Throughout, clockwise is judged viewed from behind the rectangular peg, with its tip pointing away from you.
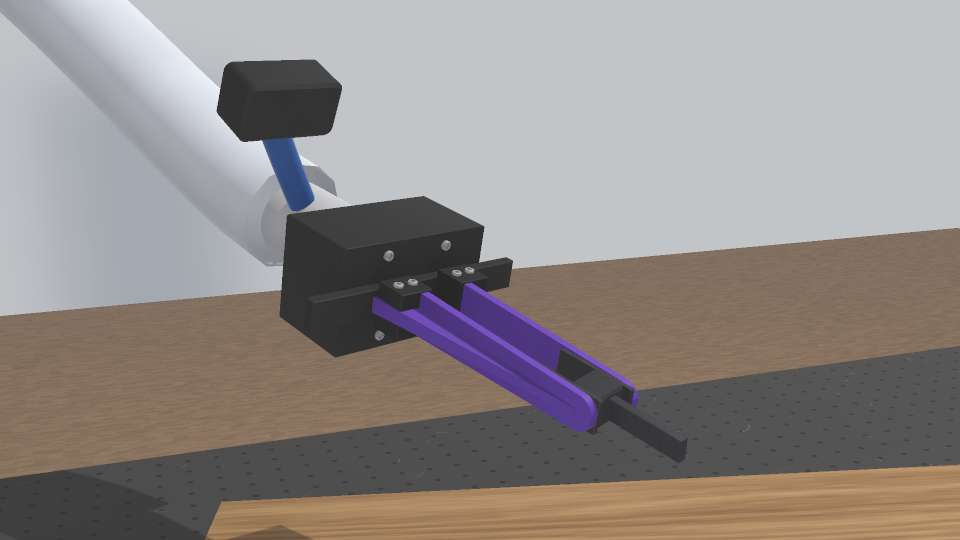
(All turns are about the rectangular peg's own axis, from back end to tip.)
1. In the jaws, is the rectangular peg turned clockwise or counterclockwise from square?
Clockwise
